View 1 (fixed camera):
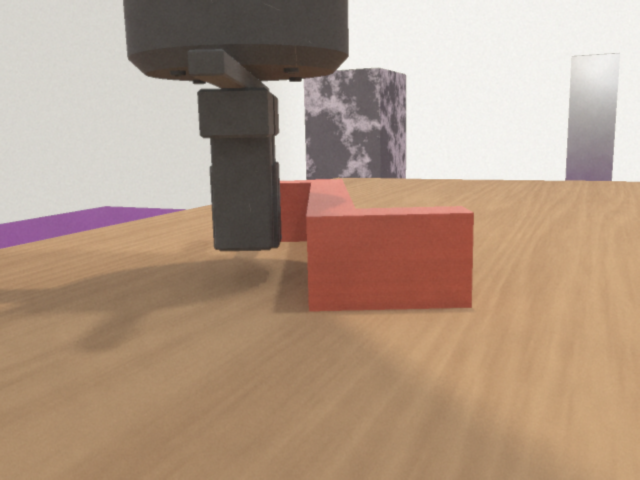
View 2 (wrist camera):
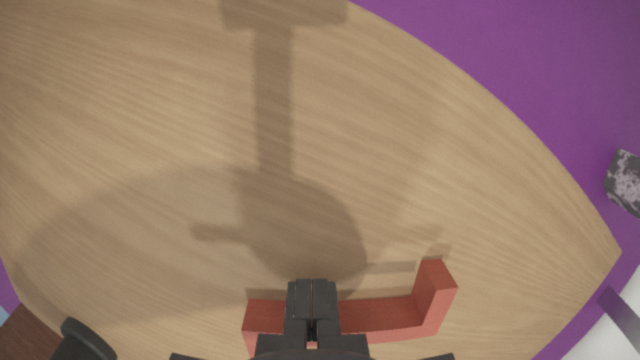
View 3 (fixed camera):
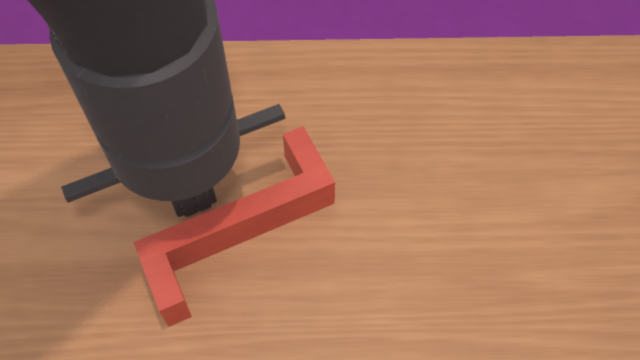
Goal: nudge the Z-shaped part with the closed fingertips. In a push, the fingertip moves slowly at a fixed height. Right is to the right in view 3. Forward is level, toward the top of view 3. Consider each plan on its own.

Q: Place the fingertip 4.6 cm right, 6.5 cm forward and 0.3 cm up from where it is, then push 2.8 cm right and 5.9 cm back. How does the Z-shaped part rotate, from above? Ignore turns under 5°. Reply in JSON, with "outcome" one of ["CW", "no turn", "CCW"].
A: {"outcome": "CW"}

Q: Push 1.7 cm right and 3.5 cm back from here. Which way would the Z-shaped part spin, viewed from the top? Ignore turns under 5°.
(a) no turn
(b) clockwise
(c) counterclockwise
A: c

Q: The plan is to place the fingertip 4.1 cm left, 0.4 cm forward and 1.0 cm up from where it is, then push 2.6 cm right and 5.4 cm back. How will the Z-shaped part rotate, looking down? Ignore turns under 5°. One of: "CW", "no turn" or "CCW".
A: CCW

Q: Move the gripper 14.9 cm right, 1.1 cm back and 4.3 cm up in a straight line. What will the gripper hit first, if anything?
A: The Z-shaped part

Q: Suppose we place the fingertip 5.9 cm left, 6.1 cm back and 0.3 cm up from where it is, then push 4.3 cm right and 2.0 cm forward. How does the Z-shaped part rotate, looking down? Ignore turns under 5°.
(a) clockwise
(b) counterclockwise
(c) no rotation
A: c

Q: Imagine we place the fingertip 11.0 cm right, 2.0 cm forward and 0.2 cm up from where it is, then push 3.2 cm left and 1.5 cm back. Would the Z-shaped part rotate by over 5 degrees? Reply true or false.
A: false

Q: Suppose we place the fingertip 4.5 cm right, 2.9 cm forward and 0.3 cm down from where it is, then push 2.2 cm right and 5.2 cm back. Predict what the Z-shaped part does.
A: It slides, and turns clockwise by about 25° (seen from above).

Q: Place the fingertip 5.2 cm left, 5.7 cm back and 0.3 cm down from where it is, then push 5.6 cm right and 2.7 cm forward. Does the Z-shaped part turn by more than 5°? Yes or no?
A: No

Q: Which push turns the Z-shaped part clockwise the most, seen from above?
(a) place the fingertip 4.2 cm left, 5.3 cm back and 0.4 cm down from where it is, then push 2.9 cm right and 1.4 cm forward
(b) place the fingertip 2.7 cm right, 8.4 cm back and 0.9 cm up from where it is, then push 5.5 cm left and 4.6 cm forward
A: (b)

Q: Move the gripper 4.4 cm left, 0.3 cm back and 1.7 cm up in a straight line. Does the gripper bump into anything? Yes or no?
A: No

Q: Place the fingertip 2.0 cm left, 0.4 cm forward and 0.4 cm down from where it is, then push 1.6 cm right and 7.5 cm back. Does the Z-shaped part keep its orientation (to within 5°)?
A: No

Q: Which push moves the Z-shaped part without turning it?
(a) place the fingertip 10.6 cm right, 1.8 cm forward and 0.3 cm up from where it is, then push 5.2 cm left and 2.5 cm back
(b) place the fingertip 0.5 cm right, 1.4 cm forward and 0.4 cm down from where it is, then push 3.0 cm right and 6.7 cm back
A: (a)

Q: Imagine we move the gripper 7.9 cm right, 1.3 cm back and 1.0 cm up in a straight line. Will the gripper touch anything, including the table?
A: Yes
